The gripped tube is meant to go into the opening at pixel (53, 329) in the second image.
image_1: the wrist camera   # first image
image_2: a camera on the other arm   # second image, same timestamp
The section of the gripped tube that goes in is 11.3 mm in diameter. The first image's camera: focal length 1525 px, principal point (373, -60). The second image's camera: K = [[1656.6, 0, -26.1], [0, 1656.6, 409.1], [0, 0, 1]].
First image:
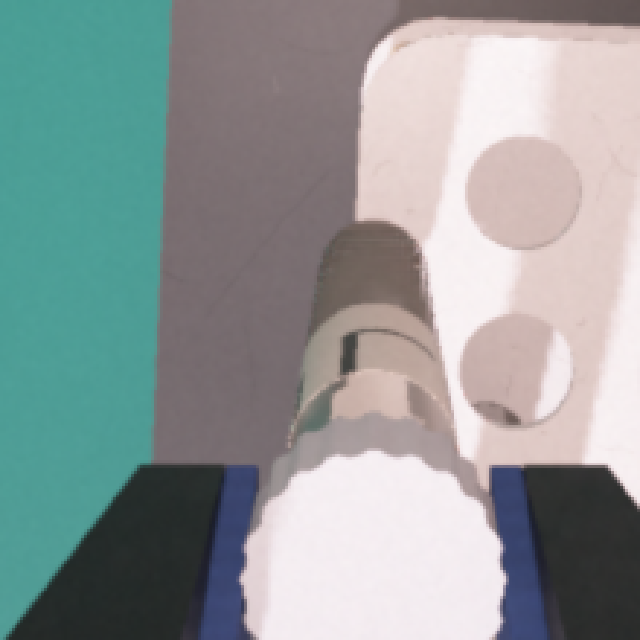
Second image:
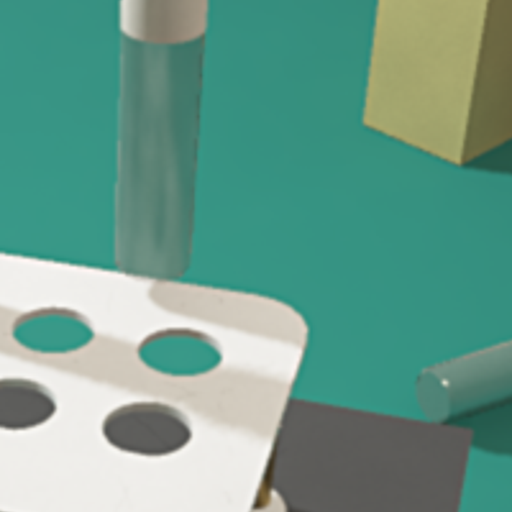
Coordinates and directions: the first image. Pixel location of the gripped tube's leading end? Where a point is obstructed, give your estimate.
(373, 272)

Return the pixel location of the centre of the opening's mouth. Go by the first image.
(515, 371)

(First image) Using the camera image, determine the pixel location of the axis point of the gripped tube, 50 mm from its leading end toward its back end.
(373, 423)

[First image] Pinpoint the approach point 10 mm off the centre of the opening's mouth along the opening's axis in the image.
(525, 399)

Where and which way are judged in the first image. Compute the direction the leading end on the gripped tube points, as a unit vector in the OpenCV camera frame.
[0.00, 0.00, 1.00]

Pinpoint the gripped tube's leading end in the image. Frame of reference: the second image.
(152, 265)

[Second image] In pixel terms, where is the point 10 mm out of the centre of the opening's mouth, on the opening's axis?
(53, 271)

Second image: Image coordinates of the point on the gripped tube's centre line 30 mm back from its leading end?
(160, 80)

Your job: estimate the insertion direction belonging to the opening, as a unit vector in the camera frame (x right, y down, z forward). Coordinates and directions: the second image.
[0.03, 0.80, 0.60]

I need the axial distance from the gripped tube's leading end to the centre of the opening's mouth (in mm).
4 mm

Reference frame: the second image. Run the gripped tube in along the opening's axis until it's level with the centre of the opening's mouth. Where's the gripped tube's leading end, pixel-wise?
(151, 286)

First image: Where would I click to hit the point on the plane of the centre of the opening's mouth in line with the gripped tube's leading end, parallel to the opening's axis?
(373, 264)

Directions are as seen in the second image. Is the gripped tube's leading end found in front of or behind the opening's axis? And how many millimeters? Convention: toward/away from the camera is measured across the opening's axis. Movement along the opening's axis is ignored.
Behind, 12 mm

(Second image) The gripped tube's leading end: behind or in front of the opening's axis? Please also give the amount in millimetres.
Behind, 12 mm

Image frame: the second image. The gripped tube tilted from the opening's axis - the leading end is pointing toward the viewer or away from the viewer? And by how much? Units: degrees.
0.0 deg

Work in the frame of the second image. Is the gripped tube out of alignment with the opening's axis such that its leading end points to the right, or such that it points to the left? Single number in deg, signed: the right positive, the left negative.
0.0

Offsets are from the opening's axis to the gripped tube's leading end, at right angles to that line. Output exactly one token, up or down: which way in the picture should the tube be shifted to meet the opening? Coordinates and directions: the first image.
down

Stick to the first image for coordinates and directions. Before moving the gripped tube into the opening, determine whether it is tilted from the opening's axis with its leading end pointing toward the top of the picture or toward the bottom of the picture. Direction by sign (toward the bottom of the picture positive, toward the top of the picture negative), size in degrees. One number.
0.0
